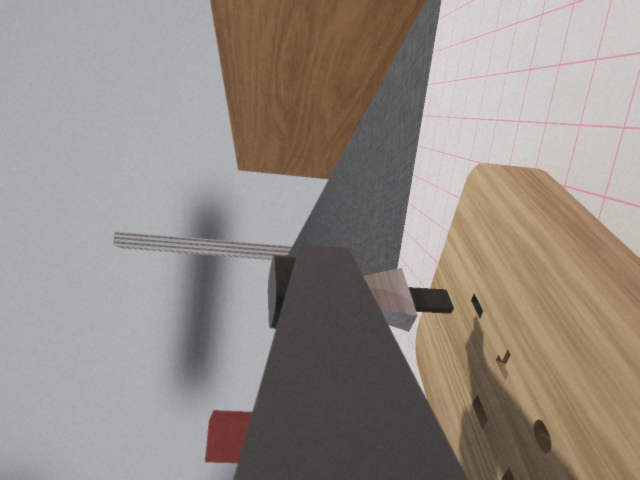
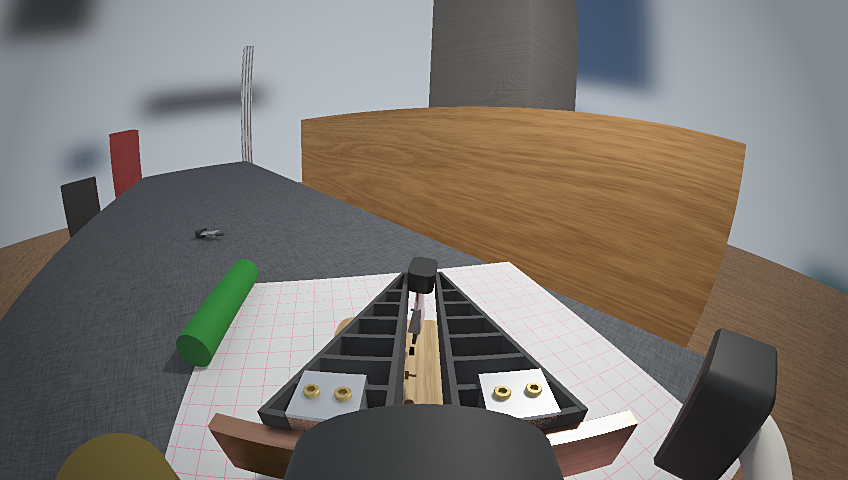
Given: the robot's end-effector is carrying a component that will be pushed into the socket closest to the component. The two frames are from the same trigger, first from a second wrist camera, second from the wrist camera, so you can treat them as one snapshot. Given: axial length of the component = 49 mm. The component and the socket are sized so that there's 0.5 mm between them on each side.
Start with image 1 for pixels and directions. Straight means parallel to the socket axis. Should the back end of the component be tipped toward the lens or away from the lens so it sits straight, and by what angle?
Away from the lens, 6.0°
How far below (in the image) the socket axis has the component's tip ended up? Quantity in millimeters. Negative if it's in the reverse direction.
-1
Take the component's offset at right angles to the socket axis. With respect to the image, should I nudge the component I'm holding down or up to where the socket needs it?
down
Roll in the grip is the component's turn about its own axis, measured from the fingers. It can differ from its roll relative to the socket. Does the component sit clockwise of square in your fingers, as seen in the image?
Yes
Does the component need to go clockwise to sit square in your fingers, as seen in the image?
No
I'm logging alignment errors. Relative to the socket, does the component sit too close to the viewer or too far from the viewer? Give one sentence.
It sits too close to the viewer.
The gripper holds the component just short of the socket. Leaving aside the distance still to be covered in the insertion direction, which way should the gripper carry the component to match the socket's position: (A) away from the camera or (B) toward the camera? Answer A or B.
A
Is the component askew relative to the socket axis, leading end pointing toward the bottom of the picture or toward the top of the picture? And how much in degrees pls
0.7° up
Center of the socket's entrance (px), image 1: [477, 305]
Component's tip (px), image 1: [449, 301]
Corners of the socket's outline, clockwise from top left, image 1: [474, 292], [483, 311], [480, 319], [470, 300]
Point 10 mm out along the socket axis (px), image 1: [442, 303]
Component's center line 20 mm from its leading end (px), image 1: [380, 297]
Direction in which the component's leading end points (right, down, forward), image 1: [0.97, 0.08, 0.22]
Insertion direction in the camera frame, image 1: [0.99, 0.08, 0.11]
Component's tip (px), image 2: [414, 340]
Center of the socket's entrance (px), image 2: [411, 350]
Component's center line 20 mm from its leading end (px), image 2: [417, 313]
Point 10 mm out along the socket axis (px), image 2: [412, 337]
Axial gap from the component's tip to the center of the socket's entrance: 9 mm
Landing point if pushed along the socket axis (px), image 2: [414, 351]
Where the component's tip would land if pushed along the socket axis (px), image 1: [479, 303]
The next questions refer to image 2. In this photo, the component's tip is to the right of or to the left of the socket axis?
Right
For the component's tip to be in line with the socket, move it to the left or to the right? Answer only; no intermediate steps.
Left
